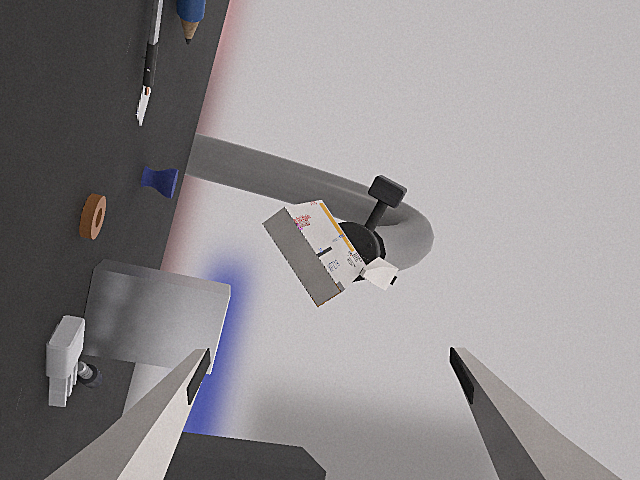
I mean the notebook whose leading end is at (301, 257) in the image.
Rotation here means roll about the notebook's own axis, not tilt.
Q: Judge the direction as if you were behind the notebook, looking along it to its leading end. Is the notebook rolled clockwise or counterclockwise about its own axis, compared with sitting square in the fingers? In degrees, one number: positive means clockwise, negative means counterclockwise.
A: -26
